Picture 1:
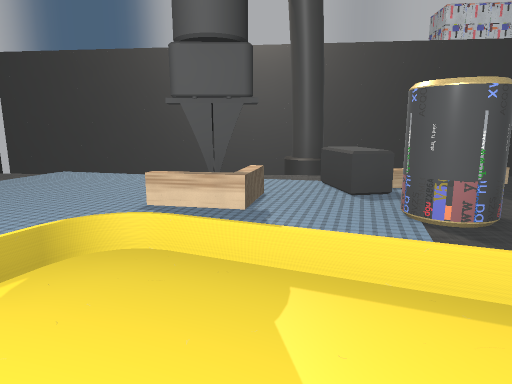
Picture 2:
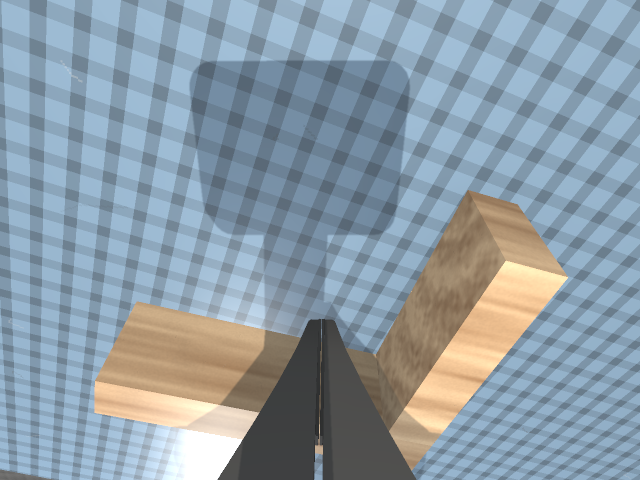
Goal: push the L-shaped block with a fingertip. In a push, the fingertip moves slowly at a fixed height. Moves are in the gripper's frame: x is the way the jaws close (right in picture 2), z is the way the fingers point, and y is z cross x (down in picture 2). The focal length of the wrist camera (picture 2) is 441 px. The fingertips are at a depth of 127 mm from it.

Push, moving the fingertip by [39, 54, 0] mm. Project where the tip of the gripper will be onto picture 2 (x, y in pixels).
[428, 434]

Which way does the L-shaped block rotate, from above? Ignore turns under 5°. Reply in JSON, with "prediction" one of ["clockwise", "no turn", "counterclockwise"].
{"prediction": "clockwise"}
